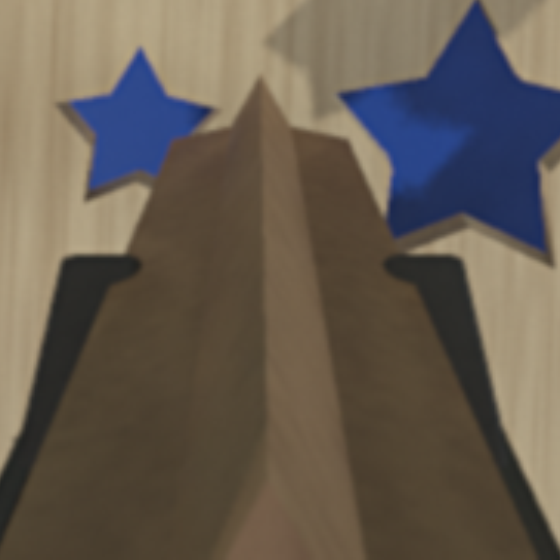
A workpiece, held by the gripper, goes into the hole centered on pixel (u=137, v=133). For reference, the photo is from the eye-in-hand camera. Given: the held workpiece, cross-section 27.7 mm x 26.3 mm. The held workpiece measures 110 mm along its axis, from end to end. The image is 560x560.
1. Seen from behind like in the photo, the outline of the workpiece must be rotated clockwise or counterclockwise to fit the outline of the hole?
clockwise

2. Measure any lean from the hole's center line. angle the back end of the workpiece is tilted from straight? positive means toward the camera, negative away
+8°

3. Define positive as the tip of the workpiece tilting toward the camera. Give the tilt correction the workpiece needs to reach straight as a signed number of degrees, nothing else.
8

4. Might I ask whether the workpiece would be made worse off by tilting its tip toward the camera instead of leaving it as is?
No

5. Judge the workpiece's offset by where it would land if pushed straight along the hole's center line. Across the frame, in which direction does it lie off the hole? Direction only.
right

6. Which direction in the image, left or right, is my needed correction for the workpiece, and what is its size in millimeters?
Left, 20.6 mm

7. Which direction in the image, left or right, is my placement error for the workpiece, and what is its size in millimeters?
Right, 20.6 mm
